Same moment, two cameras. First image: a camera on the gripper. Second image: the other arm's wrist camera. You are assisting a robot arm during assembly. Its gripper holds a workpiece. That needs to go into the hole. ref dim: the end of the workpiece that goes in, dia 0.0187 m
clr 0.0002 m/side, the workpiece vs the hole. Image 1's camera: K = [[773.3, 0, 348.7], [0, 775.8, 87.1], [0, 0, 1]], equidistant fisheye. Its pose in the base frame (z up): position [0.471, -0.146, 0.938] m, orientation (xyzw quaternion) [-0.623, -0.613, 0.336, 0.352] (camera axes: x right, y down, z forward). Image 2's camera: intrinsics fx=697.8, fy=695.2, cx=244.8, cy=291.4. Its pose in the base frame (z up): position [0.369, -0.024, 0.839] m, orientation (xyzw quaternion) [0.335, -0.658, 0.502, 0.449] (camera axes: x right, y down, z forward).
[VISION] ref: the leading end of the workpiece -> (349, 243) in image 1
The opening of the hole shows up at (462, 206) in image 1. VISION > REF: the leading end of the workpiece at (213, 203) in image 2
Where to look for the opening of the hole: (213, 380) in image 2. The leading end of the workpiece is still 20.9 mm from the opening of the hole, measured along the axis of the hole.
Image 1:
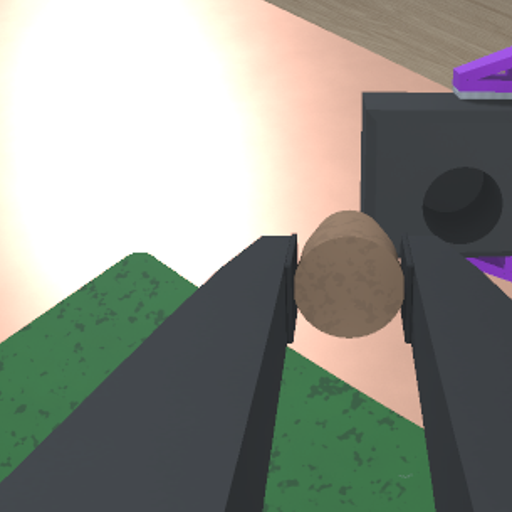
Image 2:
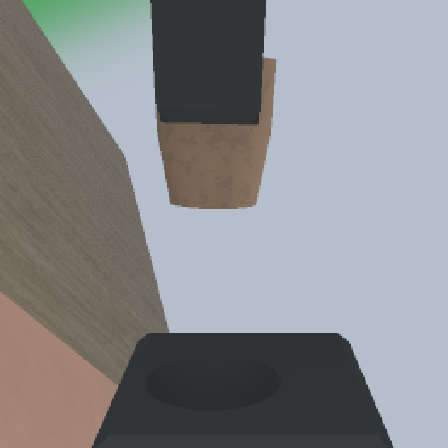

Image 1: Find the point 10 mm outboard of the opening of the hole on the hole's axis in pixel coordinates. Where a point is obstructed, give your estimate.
(470, 220)

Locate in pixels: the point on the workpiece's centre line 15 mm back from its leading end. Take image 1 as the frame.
(349, 271)

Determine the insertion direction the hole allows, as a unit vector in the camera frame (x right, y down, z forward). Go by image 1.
[-0.03, -0.17, 0.98]

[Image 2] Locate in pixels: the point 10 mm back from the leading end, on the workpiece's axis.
(213, 143)

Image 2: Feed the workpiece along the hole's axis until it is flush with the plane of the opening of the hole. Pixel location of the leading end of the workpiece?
(214, 320)

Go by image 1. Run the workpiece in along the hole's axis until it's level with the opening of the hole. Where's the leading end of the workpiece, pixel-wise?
(346, 210)

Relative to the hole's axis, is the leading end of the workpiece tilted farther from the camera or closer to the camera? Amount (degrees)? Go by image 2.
2° closer

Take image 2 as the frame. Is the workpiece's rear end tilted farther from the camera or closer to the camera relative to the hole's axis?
farther

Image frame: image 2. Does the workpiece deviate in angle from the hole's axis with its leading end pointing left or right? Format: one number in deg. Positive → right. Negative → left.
-1

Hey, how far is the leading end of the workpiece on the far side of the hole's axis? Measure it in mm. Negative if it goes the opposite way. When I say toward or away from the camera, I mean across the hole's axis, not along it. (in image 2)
27

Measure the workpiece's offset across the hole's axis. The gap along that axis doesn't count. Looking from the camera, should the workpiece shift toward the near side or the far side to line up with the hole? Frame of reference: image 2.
Near side

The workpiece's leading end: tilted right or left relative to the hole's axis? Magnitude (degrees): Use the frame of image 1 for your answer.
1° right
